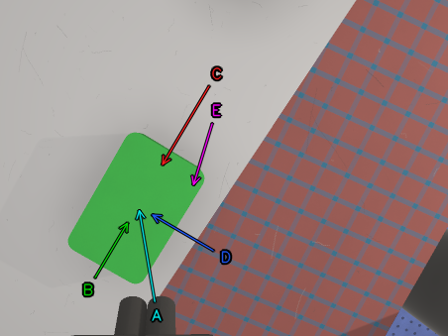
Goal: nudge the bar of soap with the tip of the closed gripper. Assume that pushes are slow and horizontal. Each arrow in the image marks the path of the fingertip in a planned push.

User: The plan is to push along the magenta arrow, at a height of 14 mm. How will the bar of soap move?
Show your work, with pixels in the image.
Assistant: The push goes from (212, 123) to (193, 184).
In the image, it goes mostly down.
The center of mass is at (137, 206).
The push's line passes right of the center of mass.
Pushing down, right of the center of mass, turns it clockwise.
Answer: It slides, and turns clockwise by about 20° (seen from above).
